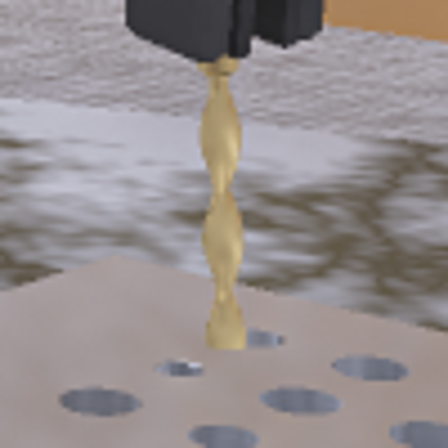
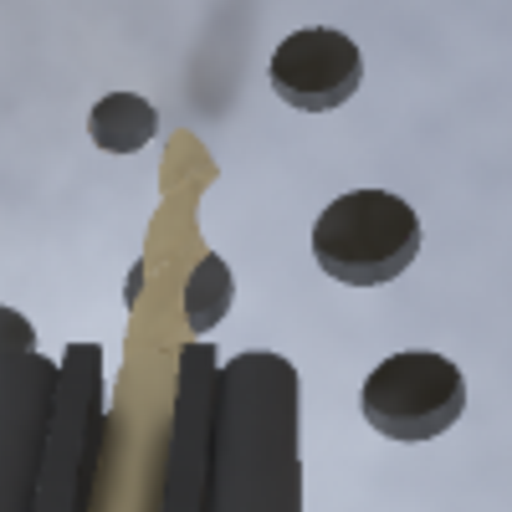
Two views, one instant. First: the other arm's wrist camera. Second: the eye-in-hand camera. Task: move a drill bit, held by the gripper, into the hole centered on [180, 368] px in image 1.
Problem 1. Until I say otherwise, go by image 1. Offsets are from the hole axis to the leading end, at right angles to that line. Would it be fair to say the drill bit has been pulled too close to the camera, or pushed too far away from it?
pushed
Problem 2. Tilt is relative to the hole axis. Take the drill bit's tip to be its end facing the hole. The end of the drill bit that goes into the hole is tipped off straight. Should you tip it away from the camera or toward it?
toward
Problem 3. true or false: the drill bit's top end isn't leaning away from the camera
true
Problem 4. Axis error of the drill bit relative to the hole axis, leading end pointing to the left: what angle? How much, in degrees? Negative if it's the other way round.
-5
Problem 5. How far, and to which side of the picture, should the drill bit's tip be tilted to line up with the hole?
5° to the left
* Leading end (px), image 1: (225, 346)
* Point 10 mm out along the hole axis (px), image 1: (185, 286)
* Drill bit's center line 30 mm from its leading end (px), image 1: (219, 97)
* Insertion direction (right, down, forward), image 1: [-0.04, 0.96, 0.29]
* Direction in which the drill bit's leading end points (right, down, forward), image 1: [0.06, 0.95, 0.32]
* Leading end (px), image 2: (193, 151)
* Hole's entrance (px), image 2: (123, 124)
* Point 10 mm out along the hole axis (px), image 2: (121, 184)
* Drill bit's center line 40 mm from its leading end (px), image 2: (142, 444)
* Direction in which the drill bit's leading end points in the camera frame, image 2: [0.00, -0.28, 0.96]
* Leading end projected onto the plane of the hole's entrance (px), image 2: (193, 138)
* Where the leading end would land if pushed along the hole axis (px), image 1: (224, 364)
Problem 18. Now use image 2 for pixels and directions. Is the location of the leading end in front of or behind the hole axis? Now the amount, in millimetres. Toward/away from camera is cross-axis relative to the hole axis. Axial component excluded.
Behind, 1.4 mm
